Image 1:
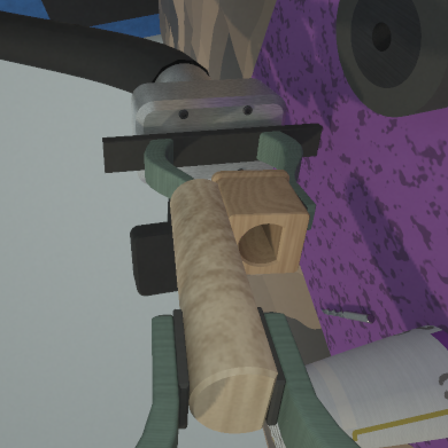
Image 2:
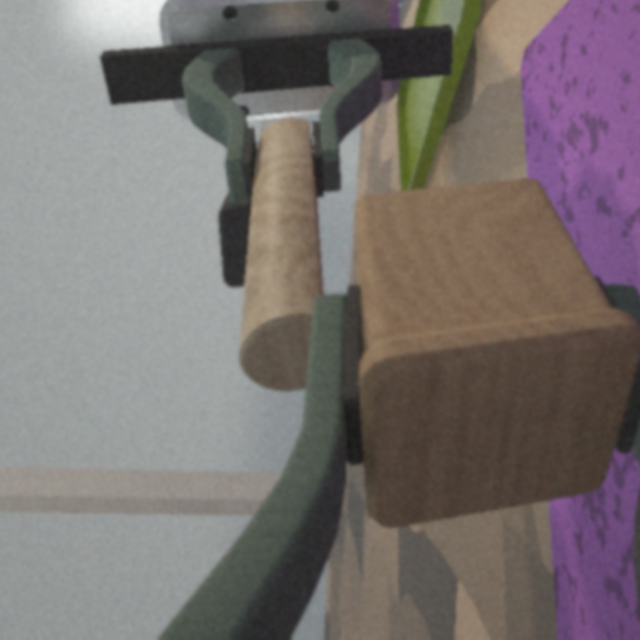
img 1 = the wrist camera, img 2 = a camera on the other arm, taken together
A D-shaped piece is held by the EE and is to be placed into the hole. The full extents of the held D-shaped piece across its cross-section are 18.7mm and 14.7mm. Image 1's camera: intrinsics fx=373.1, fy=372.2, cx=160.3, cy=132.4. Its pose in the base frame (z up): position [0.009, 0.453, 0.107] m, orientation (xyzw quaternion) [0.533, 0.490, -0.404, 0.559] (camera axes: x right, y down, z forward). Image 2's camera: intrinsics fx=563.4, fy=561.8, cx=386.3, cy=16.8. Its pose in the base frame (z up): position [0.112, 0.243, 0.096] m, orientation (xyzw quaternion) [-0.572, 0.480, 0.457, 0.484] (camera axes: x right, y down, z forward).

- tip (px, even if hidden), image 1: (198, 202)
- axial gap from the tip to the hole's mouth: 0.15 cm
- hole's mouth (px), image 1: (265, 245)
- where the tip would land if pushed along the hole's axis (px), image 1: (197, 199)
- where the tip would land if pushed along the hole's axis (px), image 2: (294, 365)
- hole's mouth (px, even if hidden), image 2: (446, 254)
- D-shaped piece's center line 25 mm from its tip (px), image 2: (293, 247)
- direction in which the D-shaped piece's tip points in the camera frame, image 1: [-0.03, -0.41, 0.91]
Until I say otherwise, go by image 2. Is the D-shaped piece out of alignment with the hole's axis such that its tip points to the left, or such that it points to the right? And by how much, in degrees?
1.2° right
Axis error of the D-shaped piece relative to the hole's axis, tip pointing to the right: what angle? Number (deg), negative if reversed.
1.2
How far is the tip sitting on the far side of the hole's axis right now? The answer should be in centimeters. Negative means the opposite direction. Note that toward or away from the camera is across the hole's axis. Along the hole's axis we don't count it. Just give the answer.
1.97
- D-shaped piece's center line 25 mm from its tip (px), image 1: (210, 256)
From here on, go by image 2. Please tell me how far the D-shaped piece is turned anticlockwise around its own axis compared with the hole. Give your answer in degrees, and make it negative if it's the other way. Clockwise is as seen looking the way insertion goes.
-2.7
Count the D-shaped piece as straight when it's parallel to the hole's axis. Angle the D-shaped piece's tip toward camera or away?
away
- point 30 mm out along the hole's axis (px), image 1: (296, 320)
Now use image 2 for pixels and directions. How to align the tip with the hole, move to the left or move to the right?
right
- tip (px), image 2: (294, 357)
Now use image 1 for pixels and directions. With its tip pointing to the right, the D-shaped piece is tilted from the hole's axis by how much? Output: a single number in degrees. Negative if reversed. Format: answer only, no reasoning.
0.4
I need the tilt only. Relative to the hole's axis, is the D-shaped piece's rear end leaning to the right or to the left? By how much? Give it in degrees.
0.4° left
